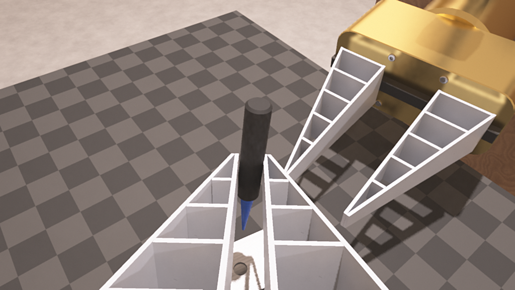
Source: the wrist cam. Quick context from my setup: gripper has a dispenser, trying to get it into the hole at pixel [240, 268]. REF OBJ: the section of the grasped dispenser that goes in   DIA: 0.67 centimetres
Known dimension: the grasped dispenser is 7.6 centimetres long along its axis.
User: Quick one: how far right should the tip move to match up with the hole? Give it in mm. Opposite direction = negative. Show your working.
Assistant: Tip at (243, 229), hole at (240, 268)
Gap along the axis ≈ 18.9 mm
Pushed straight in, it lands at (243, 247)
Its miss has a component of 3.0 px right
Scale that way ≈ 1.9 px/mm
Offset = 3.0 / 1.9 = 1.6 mm
Final answer: -1.6
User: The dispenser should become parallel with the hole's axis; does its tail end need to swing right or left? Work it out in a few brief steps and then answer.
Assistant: Tip at (243, 229)
50 mm back along its center line: (252, 156)
If it were straight, that would be at (243, 164)
The difference has a component of 9.3 px right
At about 2.47 px/mm, that's 9.3 / 2.47 = 3.8 mm
Its tail end leans asin(3.8 / 50) = 4° that way, so its tip points left
Final answer: Left
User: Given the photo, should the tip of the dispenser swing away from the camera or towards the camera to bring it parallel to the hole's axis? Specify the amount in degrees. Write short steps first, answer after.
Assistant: Tip at (243, 229)
50 mm back along its center line: (252, 156)
If it were straight, that would be at (243, 164)
The difference has a component of 8.1 px away from the camera
At about 1.87 px/mm, that's 8.1 / 1.87 = 4.3 mm
Its tail end leans asin(4.3 / 50) = 5° that way, so its tip points towards the camera
Final answer: Away, 5 degrees
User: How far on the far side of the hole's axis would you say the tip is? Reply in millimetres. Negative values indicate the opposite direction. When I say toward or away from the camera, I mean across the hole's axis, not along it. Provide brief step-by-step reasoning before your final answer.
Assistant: Tip at (243, 229), hole at (240, 268)
Gap along the axis ≈ 18.9 mm
Pushed straight in, it lands at (243, 247)
Its miss has a component of 21.2 px away from the camera
Scale that way ≈ 1.78 px/mm
Offset = 21.2 / 1.78 = 11.9 mm
Final answer: +11.9
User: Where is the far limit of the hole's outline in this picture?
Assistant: (240, 262)
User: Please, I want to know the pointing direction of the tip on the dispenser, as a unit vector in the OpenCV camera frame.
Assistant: [-0.10, 0.75, 0.66]
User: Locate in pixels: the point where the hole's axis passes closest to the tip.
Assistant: (240, 251)
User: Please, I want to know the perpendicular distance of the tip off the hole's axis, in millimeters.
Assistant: 12.0 mm
